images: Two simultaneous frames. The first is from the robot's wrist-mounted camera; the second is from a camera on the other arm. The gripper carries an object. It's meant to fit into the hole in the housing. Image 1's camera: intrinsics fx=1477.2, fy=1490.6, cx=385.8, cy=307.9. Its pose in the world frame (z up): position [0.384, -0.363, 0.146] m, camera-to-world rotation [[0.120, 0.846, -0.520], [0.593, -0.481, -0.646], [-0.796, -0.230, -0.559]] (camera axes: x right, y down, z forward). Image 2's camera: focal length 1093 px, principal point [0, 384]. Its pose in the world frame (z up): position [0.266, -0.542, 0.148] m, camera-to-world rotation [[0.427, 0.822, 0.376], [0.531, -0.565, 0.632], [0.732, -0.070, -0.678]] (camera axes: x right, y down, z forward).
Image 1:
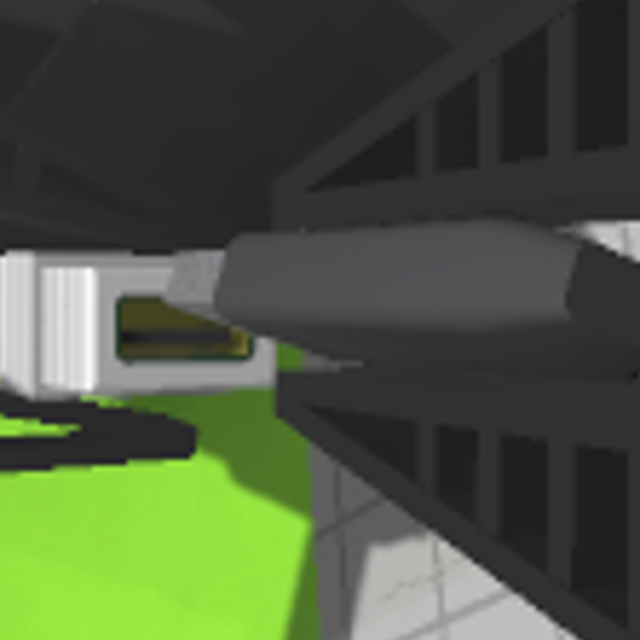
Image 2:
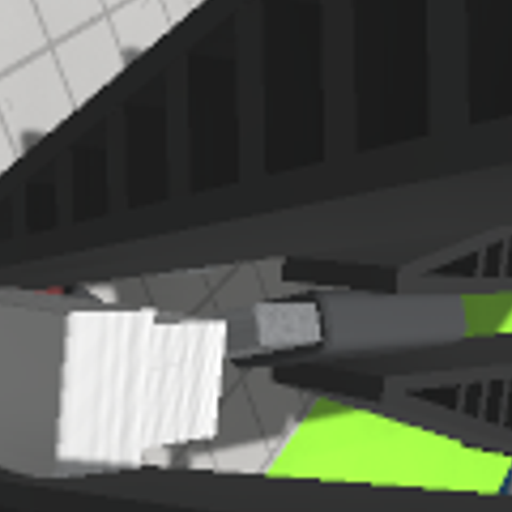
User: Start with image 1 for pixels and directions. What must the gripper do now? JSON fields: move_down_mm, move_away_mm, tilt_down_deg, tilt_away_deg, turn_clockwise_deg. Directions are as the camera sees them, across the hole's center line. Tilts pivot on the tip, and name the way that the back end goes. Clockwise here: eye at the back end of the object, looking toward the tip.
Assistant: {"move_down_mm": 2.6, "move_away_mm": 0.4, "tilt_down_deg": 0, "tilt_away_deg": 0, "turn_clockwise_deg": -18}
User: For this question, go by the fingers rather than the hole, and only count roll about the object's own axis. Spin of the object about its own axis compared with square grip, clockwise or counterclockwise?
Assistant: clockwise
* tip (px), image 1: [230, 299]
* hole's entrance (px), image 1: [187, 328]
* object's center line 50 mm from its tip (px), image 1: [599, 300]
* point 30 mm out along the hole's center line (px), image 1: [346, 335]
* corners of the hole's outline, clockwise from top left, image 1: [122, 299], [249, 300], [249, 355], [122, 357]
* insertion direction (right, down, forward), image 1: [-0.51, -0.01, 0.86]
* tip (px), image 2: [211, 334]
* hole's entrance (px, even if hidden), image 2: [146, 363]
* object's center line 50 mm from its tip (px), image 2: [424, 322]
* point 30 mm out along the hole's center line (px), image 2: [304, 350]
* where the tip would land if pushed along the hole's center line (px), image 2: [151, 338]
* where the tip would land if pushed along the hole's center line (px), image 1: [183, 299]
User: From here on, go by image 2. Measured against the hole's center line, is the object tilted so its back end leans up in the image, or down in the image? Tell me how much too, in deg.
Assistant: 0 deg
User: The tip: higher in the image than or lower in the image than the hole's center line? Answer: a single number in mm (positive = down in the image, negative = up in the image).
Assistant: -2.5
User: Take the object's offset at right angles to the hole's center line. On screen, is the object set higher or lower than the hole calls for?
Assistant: higher
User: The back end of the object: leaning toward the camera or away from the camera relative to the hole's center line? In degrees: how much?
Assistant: 0 deg
